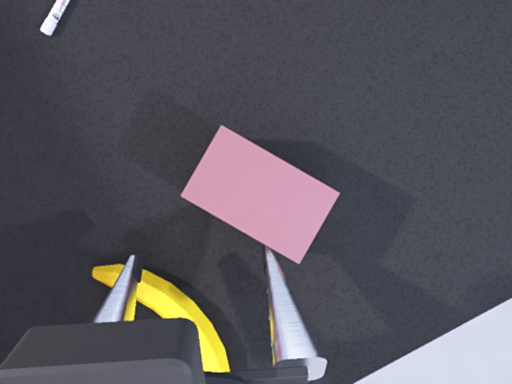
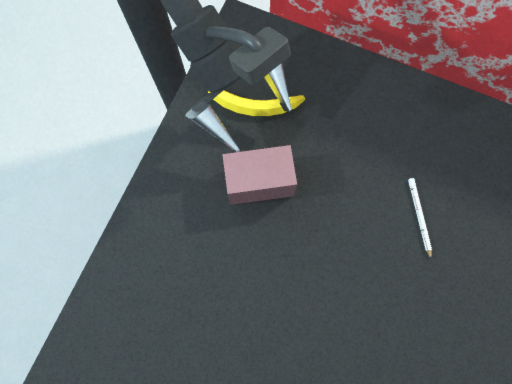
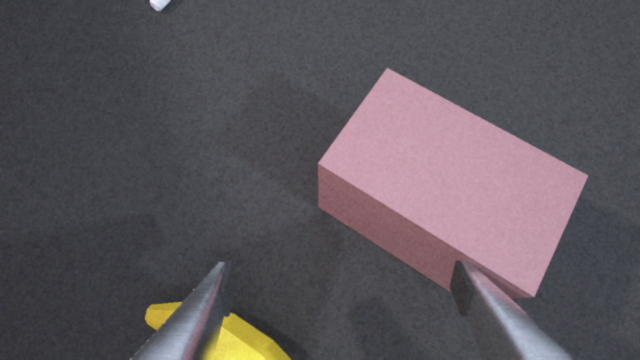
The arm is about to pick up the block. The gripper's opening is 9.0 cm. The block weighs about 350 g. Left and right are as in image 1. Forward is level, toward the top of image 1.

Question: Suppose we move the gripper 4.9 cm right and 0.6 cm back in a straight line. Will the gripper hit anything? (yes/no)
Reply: yes
